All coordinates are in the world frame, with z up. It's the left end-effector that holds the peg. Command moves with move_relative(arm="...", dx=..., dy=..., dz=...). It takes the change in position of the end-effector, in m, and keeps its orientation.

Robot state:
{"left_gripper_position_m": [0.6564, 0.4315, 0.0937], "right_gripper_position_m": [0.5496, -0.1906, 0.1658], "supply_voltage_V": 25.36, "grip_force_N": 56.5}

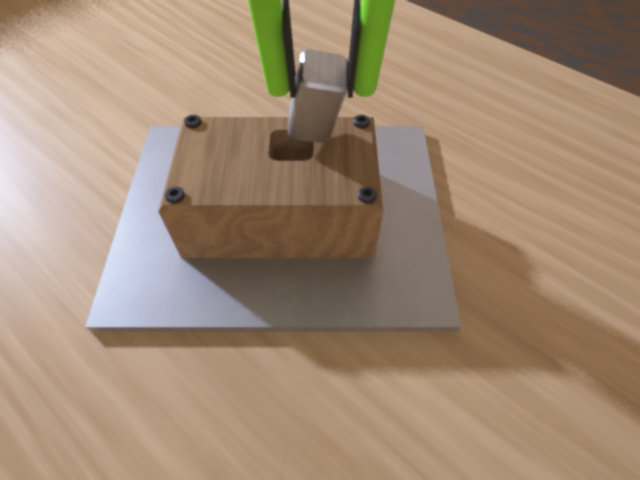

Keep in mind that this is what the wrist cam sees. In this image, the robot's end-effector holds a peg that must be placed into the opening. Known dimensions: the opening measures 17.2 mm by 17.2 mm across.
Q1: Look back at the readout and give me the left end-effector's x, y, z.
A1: [0.6564, 0.4315, 0.0937]

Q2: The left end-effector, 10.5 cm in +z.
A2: move_relative(arm="left", dx=0.0000, dy=0.0000, dz=0.1050)
